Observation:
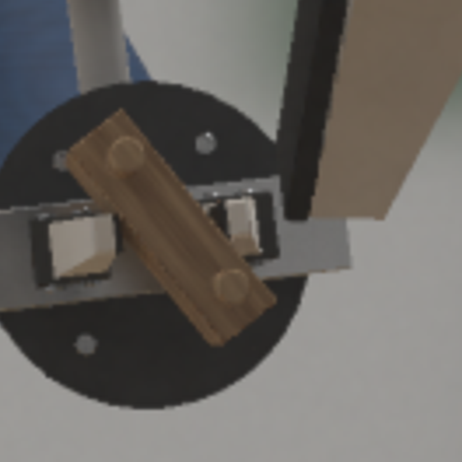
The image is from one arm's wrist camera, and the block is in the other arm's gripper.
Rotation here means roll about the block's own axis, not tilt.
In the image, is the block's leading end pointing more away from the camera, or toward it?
toward

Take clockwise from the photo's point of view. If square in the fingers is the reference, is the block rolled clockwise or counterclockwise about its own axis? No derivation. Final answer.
counterclockwise

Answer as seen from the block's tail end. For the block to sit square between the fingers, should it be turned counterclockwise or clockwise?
counterclockwise

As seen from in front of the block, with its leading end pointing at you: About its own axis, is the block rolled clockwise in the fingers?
no
